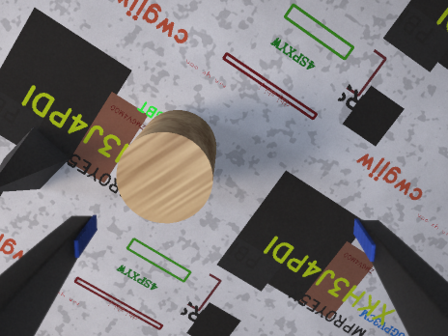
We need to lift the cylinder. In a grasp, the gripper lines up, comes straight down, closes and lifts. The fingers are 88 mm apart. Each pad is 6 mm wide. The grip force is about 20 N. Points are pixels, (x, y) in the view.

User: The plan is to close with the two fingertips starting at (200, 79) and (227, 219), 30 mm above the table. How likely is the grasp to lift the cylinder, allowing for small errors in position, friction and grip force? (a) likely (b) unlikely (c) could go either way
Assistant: b
